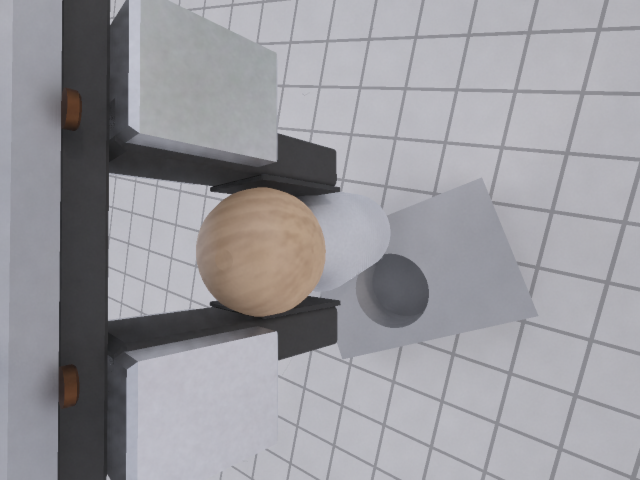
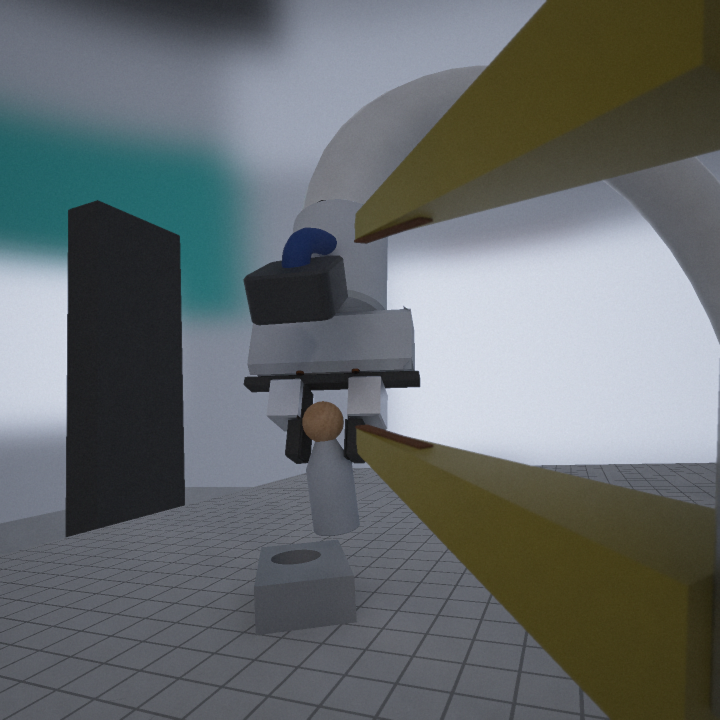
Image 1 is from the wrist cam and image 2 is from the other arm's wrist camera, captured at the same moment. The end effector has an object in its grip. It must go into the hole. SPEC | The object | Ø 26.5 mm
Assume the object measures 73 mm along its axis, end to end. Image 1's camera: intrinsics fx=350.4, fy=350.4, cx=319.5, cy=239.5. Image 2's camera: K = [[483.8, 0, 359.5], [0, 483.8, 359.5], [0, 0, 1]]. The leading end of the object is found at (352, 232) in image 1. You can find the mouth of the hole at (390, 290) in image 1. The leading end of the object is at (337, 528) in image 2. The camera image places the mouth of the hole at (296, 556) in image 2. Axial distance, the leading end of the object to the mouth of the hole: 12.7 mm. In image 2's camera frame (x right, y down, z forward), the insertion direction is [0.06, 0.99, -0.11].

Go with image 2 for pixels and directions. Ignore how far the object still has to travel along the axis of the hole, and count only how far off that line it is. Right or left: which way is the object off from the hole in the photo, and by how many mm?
Right, 23.7 mm
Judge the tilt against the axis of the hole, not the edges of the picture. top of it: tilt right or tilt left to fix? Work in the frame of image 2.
right
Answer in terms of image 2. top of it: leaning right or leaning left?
left
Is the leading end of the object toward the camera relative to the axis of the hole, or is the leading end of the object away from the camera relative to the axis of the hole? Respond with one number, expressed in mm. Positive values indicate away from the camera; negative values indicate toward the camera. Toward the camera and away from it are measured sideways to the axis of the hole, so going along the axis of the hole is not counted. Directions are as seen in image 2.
+3.1
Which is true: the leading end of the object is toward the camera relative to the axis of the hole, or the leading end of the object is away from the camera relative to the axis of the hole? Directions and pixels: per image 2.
Away
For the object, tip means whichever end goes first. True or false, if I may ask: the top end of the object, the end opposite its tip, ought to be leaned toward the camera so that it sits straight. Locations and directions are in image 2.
False
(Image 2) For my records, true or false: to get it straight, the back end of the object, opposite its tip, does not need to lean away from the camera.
False
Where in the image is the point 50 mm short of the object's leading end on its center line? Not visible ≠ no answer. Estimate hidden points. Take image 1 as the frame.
(288, 246)
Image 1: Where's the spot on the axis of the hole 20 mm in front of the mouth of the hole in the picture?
(373, 300)
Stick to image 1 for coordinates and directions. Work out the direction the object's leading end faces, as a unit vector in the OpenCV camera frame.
[0.36, -0.08, 0.93]
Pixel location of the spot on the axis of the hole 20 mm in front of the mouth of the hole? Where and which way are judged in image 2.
(294, 519)
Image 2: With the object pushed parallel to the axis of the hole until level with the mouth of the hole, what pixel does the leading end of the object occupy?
(338, 551)
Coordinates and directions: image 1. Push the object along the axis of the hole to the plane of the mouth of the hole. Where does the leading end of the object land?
(365, 232)
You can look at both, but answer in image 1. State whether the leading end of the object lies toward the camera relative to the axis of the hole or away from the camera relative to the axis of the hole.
Away
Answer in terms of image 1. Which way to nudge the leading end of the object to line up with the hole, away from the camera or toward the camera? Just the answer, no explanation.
Toward
